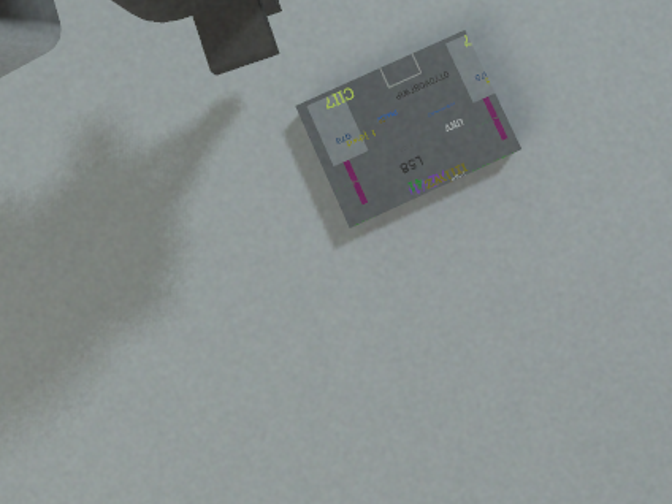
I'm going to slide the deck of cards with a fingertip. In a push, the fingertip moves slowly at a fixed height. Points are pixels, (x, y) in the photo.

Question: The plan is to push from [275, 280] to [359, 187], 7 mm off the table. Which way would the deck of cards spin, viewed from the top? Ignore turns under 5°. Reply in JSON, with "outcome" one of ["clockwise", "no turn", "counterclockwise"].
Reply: {"outcome": "no turn"}
